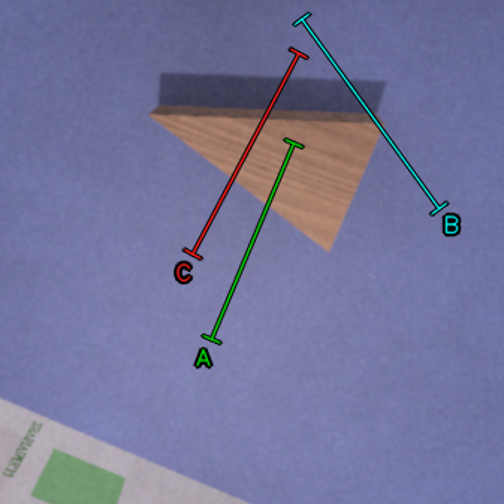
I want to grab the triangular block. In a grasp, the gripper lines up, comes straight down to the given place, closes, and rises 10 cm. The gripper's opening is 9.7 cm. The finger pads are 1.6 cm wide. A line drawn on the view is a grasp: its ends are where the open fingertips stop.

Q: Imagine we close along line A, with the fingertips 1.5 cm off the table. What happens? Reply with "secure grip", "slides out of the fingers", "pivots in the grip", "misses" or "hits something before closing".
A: hits something before closing
